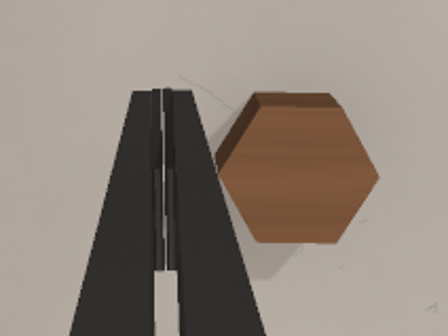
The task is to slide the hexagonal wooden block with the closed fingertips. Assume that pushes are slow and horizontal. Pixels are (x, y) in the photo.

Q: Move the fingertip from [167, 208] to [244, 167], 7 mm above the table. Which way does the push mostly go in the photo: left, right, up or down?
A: right

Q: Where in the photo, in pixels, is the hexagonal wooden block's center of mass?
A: [294, 165]

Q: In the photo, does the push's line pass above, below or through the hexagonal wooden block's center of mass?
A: Above it

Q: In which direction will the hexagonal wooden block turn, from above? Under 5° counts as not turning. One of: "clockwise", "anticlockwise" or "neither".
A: clockwise
